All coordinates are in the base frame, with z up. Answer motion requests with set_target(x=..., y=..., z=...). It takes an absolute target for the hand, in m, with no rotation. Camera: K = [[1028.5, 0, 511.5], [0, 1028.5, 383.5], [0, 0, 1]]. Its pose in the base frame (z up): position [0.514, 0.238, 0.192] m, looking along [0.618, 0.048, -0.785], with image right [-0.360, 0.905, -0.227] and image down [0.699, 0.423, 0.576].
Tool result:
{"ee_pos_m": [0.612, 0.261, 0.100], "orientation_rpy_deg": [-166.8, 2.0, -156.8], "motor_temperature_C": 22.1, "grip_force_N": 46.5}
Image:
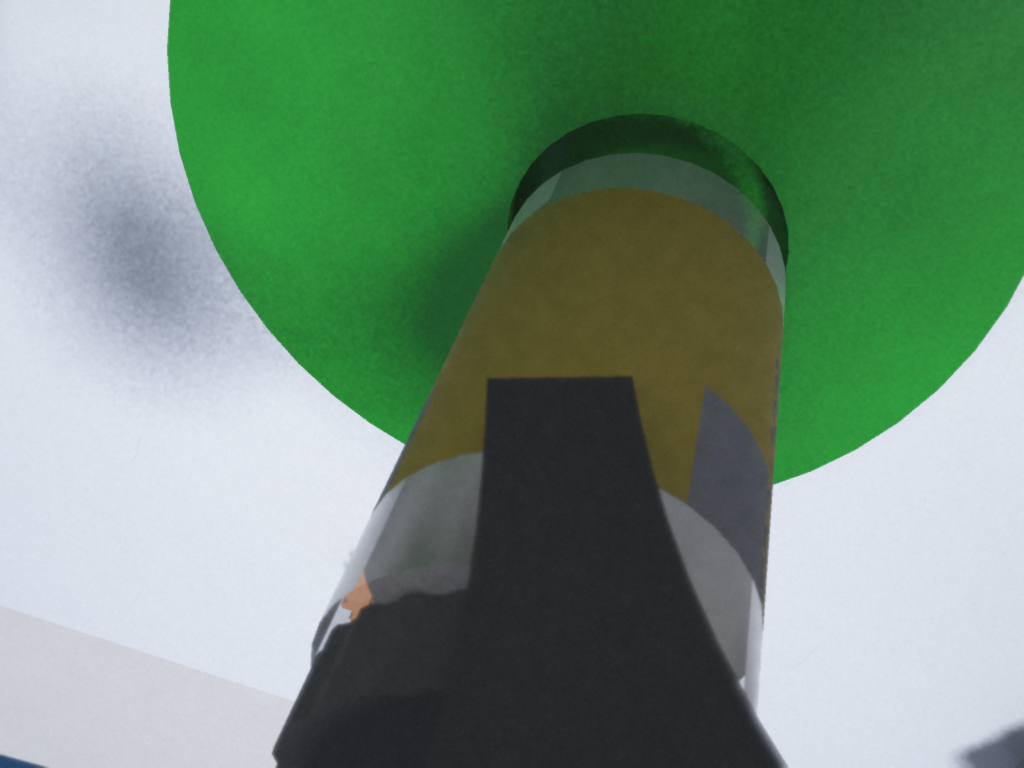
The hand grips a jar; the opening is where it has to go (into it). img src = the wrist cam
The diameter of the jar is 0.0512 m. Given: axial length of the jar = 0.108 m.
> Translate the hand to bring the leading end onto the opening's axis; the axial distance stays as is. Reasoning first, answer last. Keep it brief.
Now at [0.612, 0.261, 0.100]
Move by [-0.002, -0.001, 0.000]
x: 0.612 - 0.002 = 0.610
y: 0.261 - 0.001 = 0.260
z: 0.100 + 0.000 = 0.100
So: set_target(x=0.610, y=0.260, z=0.100)
